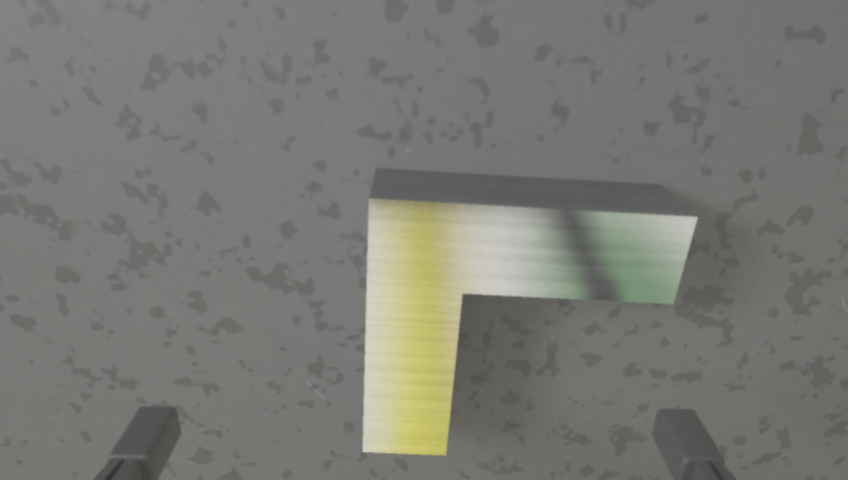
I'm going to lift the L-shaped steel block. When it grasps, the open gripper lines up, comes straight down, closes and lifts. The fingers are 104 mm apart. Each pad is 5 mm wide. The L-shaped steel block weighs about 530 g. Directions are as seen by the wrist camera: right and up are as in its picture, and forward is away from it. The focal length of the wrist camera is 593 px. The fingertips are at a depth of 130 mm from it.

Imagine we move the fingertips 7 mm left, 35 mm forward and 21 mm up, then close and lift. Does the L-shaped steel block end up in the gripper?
Yes
